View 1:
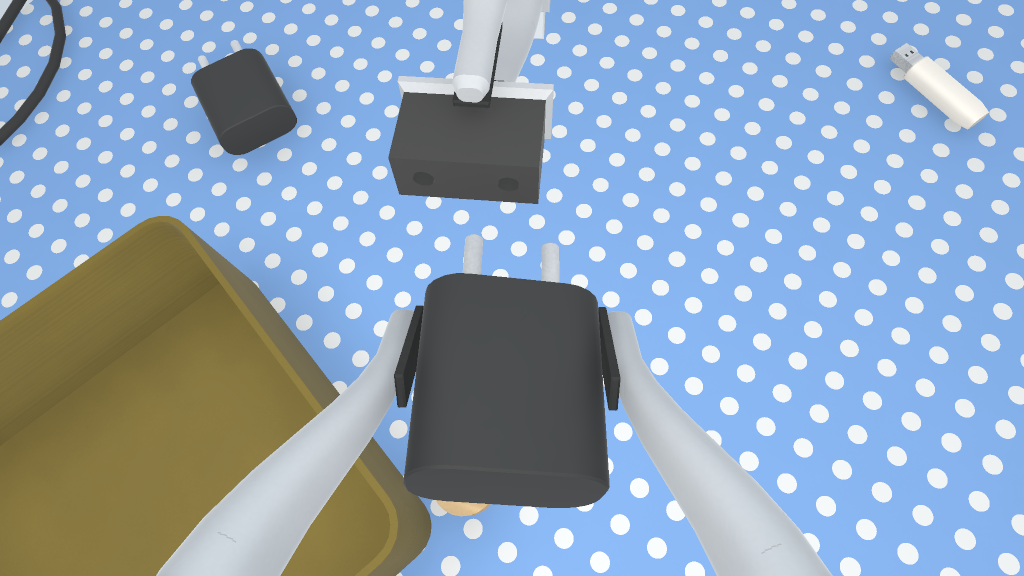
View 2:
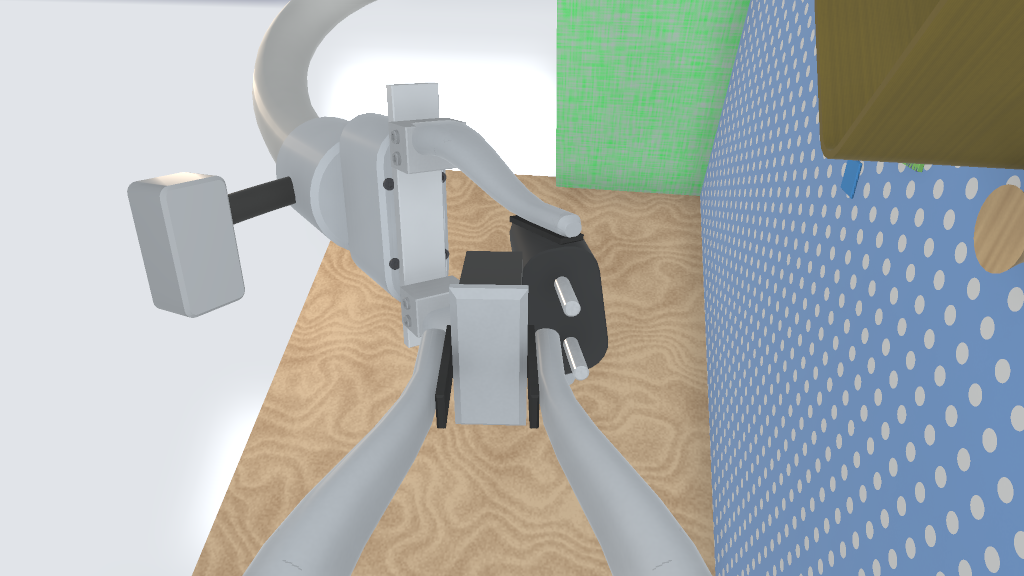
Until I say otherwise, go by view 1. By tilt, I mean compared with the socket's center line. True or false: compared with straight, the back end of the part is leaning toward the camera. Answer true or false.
true
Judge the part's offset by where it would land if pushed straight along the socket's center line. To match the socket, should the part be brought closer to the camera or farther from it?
Closer
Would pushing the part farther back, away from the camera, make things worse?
Yes
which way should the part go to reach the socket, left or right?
left
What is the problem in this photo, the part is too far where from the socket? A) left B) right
B
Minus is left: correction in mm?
-12.8 mm
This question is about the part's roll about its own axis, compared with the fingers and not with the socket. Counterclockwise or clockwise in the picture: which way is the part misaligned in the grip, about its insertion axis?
clockwise
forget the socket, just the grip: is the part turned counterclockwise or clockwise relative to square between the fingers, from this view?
clockwise
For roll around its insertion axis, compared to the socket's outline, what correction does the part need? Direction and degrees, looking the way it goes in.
Counterclockwise 9°
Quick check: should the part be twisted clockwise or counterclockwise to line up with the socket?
counterclockwise
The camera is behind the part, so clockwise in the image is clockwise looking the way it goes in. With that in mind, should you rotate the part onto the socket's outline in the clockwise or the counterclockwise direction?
Rotate it in the counterclockwise direction.
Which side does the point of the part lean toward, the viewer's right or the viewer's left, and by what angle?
The viewer's left, 4°
